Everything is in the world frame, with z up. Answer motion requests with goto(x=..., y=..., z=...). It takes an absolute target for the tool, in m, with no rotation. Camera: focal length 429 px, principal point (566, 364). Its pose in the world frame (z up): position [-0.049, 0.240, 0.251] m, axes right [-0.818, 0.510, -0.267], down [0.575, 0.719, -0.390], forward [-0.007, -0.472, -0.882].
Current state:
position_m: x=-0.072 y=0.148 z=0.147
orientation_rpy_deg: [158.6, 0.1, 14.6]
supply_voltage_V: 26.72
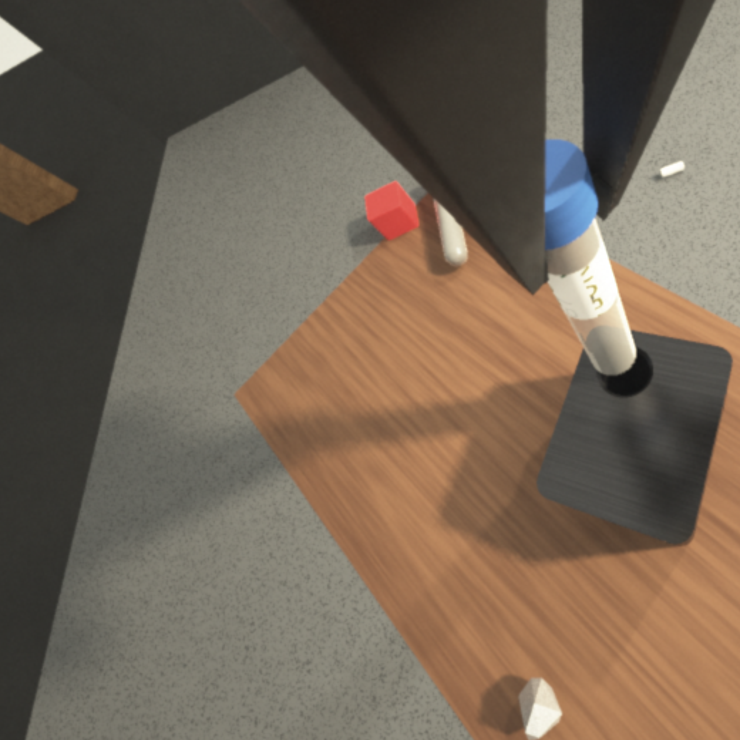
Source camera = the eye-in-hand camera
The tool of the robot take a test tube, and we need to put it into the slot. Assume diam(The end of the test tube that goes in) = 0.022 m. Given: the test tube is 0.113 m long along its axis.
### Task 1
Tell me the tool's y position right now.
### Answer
0.148 m
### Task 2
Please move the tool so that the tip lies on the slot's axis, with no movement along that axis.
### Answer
goto(x=-0.072, y=0.157, z=0.147)
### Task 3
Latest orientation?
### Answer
[158.6, 0.1, 14.6]
